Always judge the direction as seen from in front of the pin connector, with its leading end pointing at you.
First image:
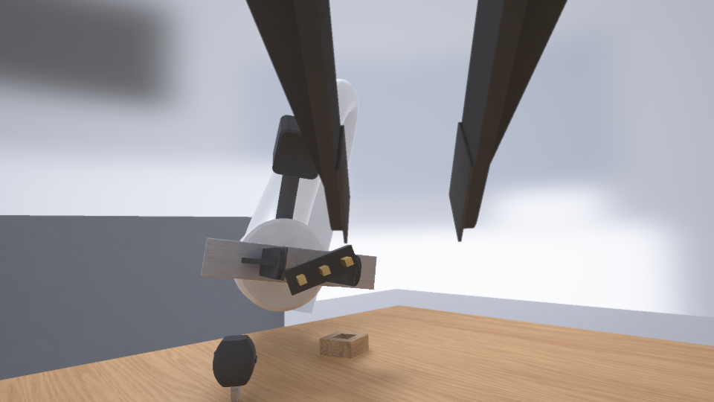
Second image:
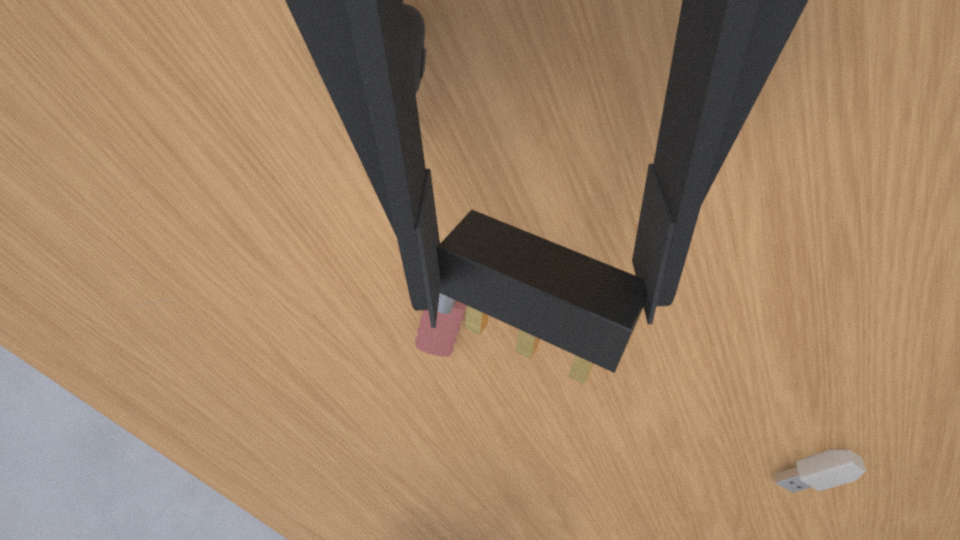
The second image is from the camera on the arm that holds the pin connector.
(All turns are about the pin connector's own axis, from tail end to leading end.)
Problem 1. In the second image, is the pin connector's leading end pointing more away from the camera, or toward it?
away
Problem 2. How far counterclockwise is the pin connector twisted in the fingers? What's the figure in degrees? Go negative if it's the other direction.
27
